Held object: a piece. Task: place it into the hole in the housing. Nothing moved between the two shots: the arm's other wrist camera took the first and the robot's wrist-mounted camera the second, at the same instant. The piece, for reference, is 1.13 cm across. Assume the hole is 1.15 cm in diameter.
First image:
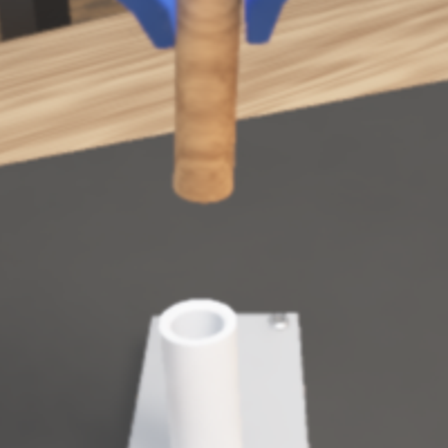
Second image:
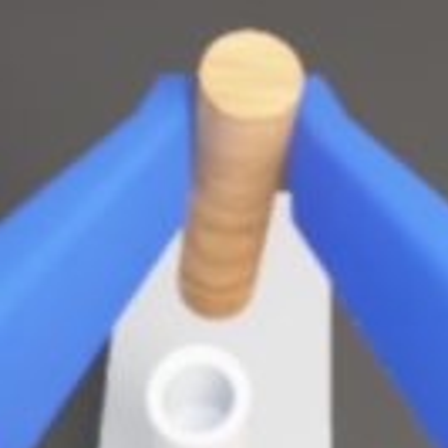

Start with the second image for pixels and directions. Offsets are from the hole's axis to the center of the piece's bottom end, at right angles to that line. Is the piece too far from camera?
Yes
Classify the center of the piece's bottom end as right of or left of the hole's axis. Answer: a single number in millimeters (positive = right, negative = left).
2.9
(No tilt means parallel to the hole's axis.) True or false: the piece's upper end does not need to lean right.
true
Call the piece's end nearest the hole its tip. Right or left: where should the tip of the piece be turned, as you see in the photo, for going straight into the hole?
right
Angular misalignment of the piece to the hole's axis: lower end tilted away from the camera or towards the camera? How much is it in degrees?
5.5 degrees away
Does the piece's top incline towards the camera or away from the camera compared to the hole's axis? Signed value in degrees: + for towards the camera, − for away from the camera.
5.5
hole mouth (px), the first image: [197, 321]
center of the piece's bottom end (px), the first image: [203, 186]
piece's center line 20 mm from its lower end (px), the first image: [205, 92]
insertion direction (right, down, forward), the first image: [0.05, 0.90, 0.43]
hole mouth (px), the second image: [198, 394]
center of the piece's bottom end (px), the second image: [216, 282]
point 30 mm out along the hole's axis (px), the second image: [195, 295]
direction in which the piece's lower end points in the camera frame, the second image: [-0.09, 0.66, 0.75]
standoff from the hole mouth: 29.6 mm
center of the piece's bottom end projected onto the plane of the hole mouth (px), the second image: [216, 380]
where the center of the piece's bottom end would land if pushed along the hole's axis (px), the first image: [211, 315]
